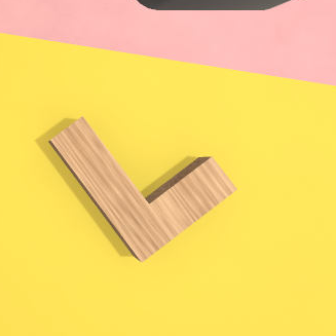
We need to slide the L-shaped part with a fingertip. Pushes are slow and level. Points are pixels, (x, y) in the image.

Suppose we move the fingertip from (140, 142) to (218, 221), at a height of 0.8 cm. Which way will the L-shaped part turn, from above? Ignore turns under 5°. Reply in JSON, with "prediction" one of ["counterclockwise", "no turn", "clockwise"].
{"prediction": "clockwise"}
